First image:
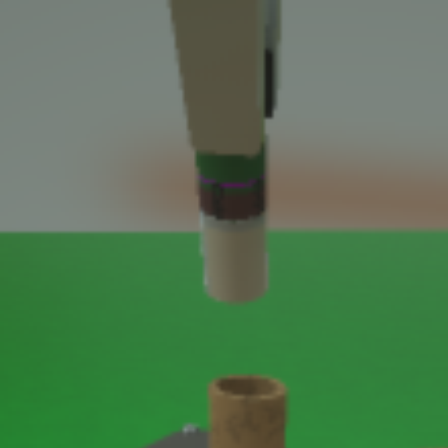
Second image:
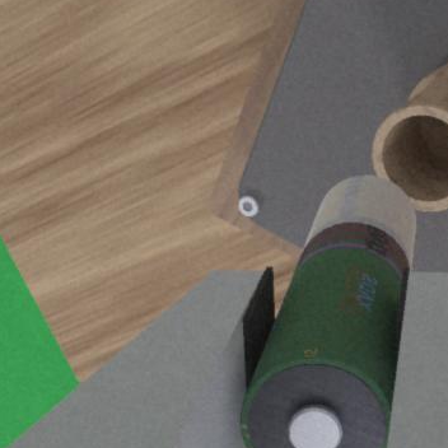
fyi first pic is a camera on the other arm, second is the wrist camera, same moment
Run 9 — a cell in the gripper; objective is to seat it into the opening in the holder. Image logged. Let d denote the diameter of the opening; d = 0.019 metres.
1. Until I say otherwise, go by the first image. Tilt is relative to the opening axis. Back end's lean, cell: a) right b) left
b
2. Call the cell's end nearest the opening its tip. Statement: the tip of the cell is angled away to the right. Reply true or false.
true
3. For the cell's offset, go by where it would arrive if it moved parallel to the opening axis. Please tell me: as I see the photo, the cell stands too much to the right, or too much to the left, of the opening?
Too much to the left
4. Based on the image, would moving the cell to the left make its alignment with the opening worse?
Yes
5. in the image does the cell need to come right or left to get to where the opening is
right
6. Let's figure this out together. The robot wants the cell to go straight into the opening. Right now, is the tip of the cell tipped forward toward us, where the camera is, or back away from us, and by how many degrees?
Back away from us, 15 degrees.
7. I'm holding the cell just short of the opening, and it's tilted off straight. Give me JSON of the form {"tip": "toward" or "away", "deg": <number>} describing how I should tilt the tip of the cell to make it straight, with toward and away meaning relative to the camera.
{"tip": "toward", "deg": 15}
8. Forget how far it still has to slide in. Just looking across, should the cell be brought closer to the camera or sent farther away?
closer
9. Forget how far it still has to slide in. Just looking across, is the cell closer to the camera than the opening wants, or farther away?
farther away
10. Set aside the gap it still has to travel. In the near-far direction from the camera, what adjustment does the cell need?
Move it nearer the camera.
